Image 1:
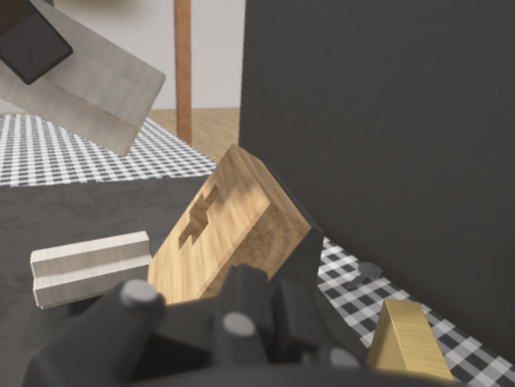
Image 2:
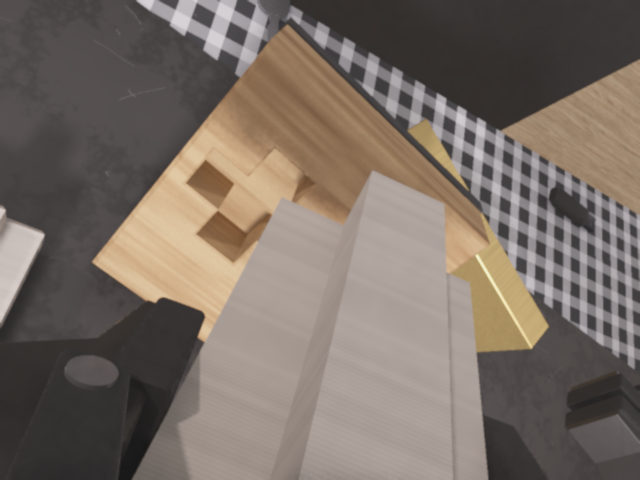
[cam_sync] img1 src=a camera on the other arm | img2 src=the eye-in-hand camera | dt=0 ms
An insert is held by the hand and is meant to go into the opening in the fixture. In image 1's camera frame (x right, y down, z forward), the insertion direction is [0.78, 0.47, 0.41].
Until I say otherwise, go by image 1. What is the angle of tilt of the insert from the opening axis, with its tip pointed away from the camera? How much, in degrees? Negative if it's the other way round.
-3
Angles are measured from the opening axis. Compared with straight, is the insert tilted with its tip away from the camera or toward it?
It's tilted with its tip toward the camera.
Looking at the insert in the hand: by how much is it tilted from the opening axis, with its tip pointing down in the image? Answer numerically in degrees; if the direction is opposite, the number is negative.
-3
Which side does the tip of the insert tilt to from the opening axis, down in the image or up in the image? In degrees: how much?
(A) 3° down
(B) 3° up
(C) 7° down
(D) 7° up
B
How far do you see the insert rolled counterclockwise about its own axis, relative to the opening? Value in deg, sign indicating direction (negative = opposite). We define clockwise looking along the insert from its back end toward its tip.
19
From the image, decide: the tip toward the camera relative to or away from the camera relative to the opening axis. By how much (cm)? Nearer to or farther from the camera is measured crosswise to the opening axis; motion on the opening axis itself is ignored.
2.6 cm toward
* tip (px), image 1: (146, 118)
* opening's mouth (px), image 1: (196, 216)
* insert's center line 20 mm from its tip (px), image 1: (102, 95)
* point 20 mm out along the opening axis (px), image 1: (166, 201)
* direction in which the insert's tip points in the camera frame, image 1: [0.83, 0.42, 0.37]
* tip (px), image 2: (362, 263)
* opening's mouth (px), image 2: (252, 211)
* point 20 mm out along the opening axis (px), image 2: (235, 243)
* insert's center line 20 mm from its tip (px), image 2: (348, 329)
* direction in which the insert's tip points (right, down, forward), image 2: [0.19, -0.54, 0.82]
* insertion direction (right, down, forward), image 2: [0.12, -0.51, 0.85]
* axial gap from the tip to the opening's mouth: 5.2 cm
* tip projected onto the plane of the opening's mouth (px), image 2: (371, 164)
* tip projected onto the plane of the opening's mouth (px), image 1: (238, 174)
